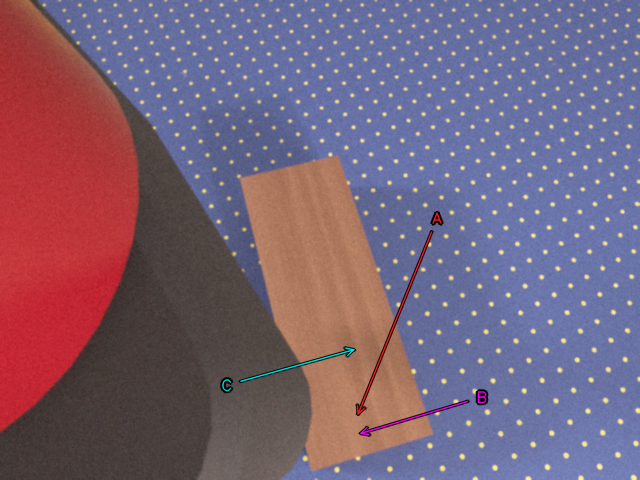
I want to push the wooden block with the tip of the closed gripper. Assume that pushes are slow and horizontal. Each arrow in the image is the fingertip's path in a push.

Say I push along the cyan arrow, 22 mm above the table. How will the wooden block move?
It slides, and turns counterclockwise by about 25° (seen from above).
